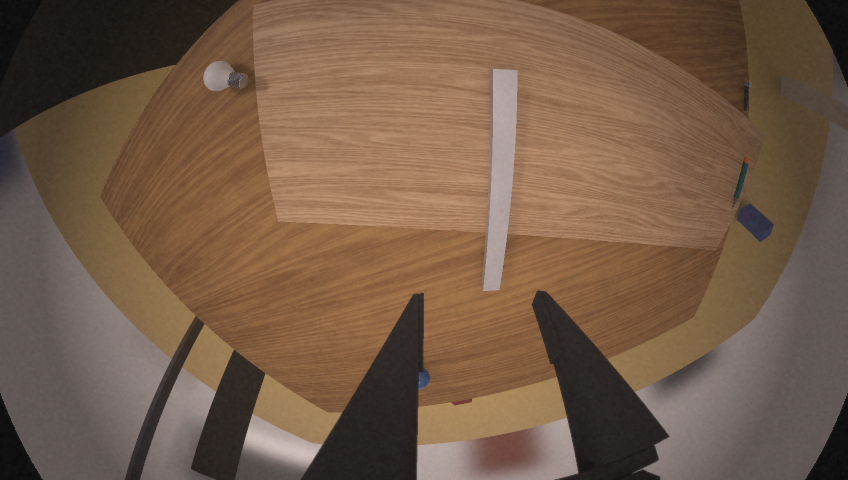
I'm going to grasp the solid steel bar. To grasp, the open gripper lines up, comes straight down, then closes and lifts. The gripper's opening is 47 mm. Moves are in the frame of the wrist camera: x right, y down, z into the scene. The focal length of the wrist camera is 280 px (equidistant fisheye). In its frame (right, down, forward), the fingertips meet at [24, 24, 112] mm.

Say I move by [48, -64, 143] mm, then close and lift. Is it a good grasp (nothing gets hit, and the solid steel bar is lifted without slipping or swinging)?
Yes

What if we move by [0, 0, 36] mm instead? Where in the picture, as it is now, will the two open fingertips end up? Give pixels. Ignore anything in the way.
[424, 285] and [509, 284]

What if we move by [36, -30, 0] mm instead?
[511, 225] and [603, 227]

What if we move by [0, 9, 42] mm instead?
[424, 299] and [505, 298]

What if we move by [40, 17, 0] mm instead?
[515, 336] and [603, 326]

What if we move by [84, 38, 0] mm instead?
[592, 365] and [655, 350]

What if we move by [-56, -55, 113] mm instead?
[356, 202] and [413, 202]

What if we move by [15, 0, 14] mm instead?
[457, 292] and [551, 289]

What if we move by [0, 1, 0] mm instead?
[424, 302] and [533, 300]
